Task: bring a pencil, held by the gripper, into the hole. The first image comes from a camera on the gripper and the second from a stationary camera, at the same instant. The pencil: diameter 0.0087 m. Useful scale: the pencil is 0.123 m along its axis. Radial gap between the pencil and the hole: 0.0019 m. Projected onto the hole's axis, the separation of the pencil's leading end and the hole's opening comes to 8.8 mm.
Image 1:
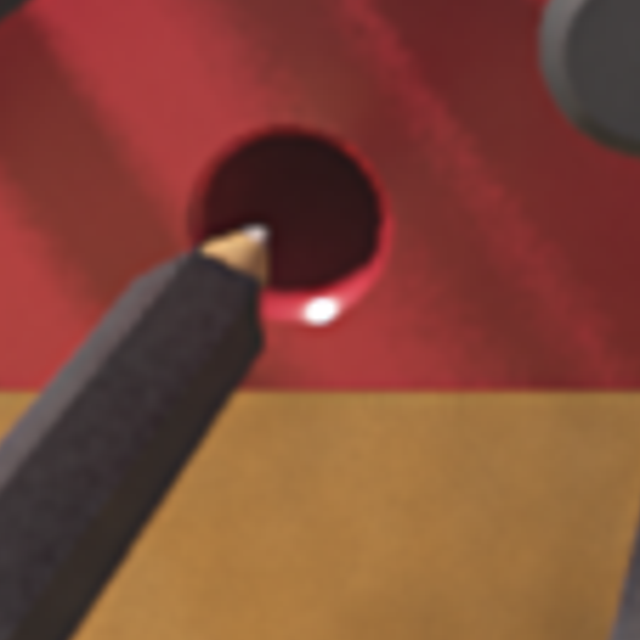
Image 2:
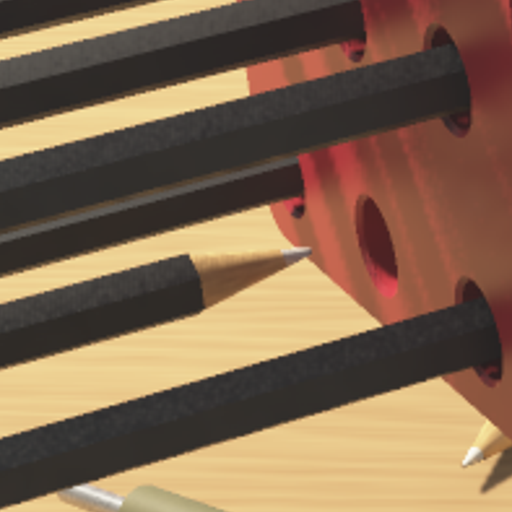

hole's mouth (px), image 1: (289, 222)
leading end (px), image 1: (258, 237)
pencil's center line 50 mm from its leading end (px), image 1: (36, 534)
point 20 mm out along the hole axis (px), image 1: (222, 316)
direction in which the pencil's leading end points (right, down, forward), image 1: [0.00, -0.19, 0.98]
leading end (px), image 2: (310, 251)
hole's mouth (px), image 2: (375, 245)
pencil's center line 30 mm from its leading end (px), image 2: (86, 313)
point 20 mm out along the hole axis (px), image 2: (230, 286)
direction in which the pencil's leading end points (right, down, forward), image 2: [0.89, -0.23, 0.39]
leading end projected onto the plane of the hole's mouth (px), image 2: (373, 233)
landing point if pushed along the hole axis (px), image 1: (286, 199)

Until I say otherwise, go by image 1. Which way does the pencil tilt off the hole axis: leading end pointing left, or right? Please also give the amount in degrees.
0°

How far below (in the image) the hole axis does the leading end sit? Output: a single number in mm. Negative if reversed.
-1.7

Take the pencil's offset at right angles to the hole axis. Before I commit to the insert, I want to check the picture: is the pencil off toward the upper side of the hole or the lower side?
It's off toward the upper side in the picture.
